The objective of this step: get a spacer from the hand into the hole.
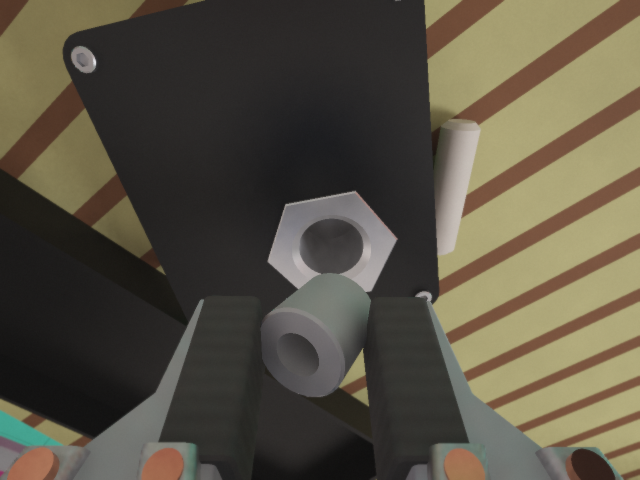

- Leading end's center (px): [336, 311]
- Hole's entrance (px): [331, 251]
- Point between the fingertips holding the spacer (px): [315, 326]
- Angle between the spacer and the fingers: 33 degrees
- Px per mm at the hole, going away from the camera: 3.0
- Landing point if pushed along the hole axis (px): [331, 247]
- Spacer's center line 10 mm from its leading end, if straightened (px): [338, 344]
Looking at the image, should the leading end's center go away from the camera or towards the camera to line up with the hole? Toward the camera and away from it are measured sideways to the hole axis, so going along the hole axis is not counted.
Away
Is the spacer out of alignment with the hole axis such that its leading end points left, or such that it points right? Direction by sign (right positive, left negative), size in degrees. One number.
26
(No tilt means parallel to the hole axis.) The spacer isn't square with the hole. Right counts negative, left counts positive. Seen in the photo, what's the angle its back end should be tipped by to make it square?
-26°
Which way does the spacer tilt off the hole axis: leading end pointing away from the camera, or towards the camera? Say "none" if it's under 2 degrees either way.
Away
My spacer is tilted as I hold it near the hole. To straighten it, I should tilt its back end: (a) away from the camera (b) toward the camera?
a
